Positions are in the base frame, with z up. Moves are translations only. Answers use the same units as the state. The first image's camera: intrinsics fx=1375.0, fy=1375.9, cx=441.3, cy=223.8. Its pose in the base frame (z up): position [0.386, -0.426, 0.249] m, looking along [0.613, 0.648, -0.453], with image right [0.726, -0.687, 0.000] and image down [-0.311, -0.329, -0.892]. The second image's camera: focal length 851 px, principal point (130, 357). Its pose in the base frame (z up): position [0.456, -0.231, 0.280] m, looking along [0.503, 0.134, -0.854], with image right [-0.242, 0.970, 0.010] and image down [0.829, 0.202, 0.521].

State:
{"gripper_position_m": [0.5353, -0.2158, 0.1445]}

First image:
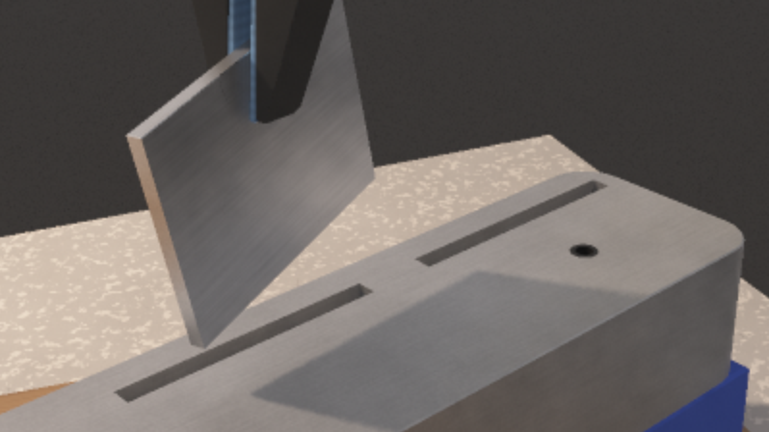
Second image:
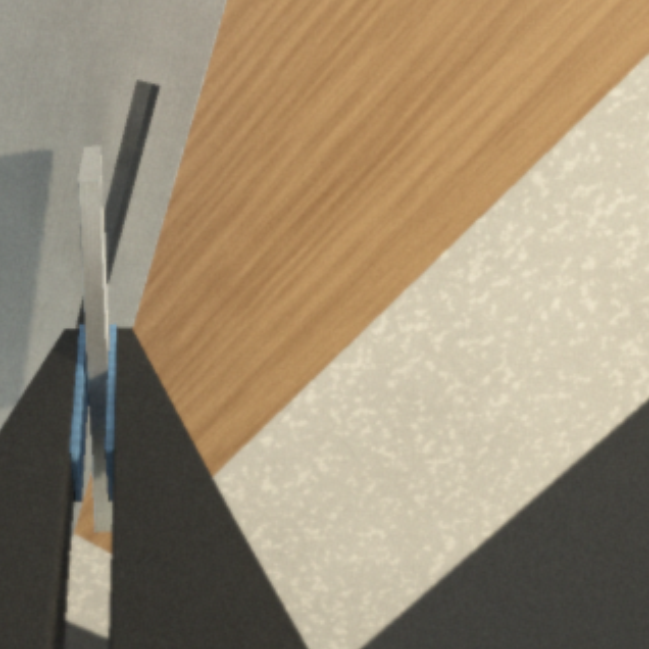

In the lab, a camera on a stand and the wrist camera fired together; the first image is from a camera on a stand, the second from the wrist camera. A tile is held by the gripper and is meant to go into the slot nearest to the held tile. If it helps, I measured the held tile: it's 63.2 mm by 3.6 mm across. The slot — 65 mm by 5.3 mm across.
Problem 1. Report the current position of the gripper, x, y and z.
[0.5353, -0.2158, 0.1445]
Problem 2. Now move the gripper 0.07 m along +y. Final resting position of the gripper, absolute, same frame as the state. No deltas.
[0.5353, -0.1458, 0.1445]
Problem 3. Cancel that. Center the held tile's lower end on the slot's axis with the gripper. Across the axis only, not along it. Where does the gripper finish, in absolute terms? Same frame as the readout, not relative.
[0.5246, -0.2151, 0.1445]
